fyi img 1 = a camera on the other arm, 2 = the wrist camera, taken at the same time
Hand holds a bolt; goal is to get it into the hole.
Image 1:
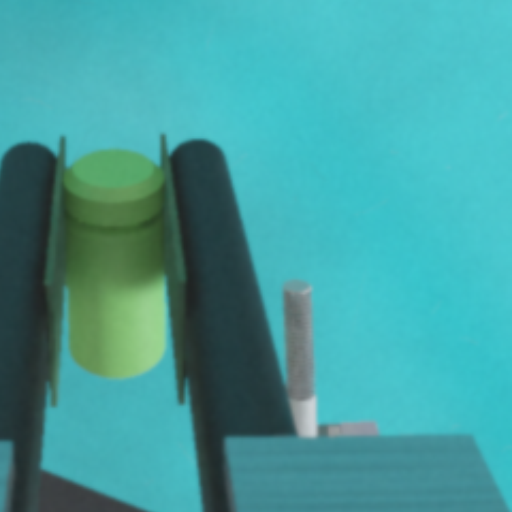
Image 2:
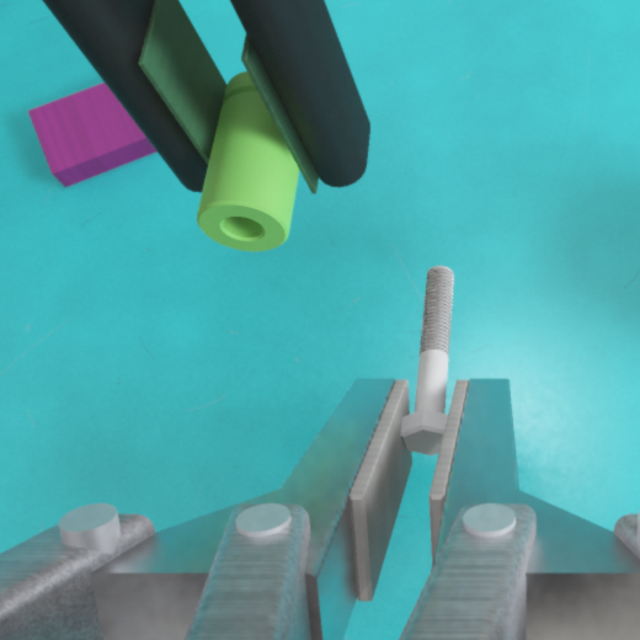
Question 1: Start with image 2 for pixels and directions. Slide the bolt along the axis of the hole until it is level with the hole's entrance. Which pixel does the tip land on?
(440, 271)
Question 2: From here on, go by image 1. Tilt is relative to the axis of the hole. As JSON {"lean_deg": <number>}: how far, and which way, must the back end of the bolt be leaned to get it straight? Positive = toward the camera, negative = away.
{"lean_deg": -10}
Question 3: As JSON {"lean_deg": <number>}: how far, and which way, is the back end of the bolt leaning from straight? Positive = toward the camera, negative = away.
{"lean_deg": 10}
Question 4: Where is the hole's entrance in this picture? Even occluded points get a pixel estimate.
(116, 346)
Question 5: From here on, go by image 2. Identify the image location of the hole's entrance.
(242, 229)
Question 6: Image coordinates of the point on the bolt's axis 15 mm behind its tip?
(433, 357)
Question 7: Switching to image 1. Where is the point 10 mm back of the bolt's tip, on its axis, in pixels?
(299, 357)
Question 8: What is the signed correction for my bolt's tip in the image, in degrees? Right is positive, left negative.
3°
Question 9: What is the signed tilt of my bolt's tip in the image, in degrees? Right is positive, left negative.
-3°
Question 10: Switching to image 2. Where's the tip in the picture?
(440, 274)
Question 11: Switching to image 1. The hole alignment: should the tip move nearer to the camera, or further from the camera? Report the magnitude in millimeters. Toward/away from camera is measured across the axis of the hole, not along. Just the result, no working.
15.2 mm nearer
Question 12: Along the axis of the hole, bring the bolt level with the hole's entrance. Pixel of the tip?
(296, 282)
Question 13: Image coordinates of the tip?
(296, 285)
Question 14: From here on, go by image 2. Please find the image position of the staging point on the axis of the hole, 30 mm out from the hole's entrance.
(200, 441)
